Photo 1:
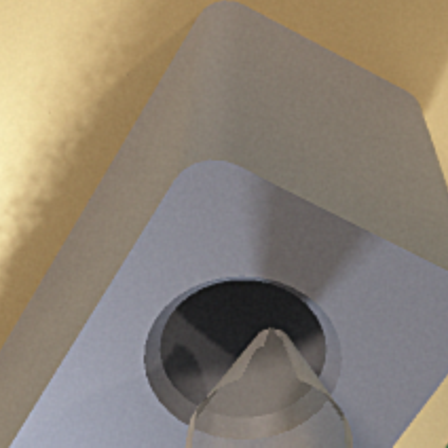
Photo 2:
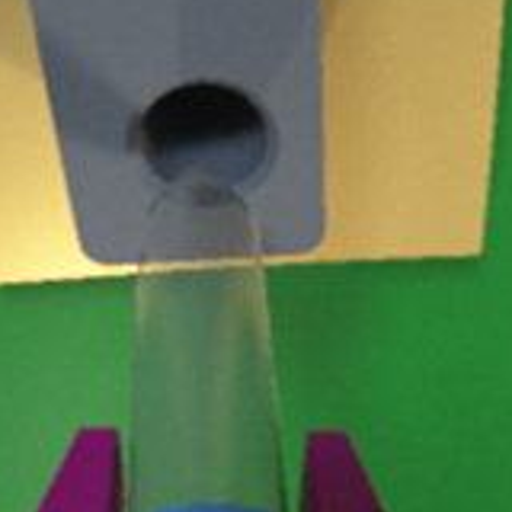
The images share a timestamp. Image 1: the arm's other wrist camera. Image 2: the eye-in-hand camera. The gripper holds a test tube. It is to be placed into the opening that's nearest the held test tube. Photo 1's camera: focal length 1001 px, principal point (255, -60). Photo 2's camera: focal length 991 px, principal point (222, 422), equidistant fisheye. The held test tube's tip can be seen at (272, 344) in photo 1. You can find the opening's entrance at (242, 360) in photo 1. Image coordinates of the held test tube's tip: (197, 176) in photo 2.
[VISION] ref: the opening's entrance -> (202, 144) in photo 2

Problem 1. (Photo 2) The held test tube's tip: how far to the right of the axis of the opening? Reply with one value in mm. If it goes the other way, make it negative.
-1
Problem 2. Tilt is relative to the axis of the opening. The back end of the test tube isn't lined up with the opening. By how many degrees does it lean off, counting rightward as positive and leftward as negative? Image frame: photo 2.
+2°
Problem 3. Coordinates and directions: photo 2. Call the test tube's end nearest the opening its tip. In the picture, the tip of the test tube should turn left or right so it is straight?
right
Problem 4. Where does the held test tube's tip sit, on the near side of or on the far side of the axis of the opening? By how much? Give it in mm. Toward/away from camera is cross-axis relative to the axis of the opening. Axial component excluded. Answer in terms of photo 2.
far side, 5 mm
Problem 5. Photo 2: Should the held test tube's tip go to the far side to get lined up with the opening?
no
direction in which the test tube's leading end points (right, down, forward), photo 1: [0.04, -0.28, 0.96]
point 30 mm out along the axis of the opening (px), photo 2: (198, 253)
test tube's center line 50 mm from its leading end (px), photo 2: (203, 386)
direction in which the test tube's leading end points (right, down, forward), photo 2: [-0.04, -0.73, 0.68]
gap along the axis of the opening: 2 mm
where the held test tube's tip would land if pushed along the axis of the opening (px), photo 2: (197, 171)
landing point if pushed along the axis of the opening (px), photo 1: (272, 335)
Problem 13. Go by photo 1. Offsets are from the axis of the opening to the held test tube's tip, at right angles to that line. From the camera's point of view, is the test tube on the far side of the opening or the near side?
The near side
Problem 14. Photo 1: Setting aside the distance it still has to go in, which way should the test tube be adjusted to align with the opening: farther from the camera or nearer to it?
Farther
